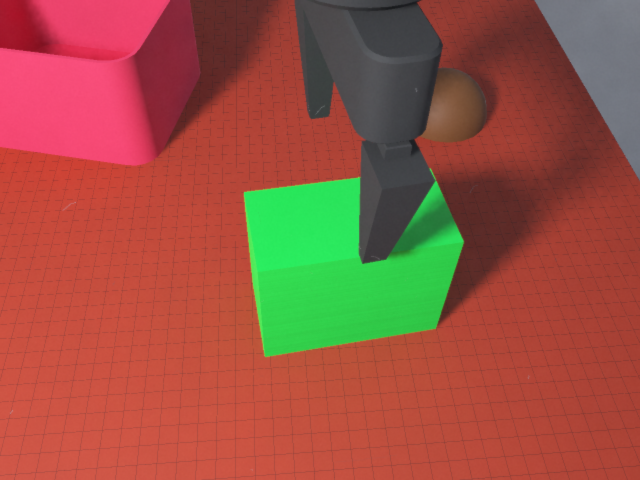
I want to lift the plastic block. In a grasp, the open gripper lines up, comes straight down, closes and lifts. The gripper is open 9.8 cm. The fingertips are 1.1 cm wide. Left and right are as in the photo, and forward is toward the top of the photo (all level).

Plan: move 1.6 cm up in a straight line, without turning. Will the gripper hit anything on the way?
No
